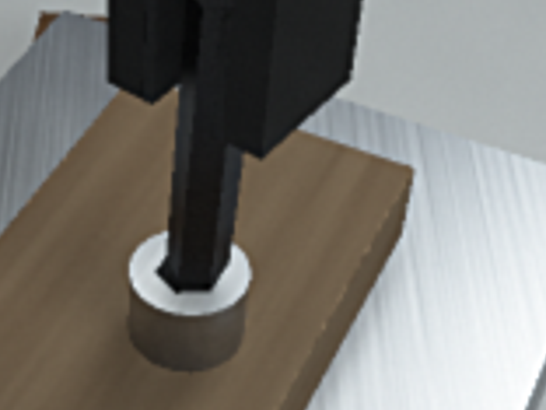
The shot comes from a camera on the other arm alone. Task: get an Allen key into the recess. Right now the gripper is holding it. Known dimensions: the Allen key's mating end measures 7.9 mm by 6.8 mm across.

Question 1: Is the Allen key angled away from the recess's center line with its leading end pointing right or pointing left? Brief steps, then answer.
Leading end at (197, 262)
30 mm back along its center line: (216, 81)
If it were straight, that would be at (210, 65)
The difference has a component of 7.3 px right
At about 9.31 px/mm, that's 7.3 / 9.31 = 0.8 mm
Its back end leans asin(0.8 / 30) = 2° that way, so its leading end points left
So: left

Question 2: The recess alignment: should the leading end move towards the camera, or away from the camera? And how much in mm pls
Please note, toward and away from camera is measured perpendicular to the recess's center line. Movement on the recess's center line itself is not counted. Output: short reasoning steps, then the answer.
Leading end at (197, 262), recess at (189, 270)
Gap along the axis ≈ 1.8 mm
Pushed straight in, it lands at (196, 273)
Its miss has a component of 2.0 px towards the camera
Scale that way ≈ 5.75 px/mm
Offset = 2.0 / 5.75 = 0.3 mm
So: 0.3 mm away

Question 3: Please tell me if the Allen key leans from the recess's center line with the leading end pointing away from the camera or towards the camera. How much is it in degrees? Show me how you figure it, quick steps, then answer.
If it were straight, the Allen key would be seen about 45° from end-on
It's seen about 40° from end-on
Its back end leans 45 - 40 = 5° towards the camera, so its leading end points away from the camera
So: 5 degrees away

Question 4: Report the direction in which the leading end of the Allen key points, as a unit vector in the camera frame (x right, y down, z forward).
[-0.06, 0.62, 0.78]

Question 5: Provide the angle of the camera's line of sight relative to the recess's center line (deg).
45

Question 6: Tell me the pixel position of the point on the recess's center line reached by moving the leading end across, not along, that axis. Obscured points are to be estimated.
(190, 260)

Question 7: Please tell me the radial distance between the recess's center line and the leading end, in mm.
0.9
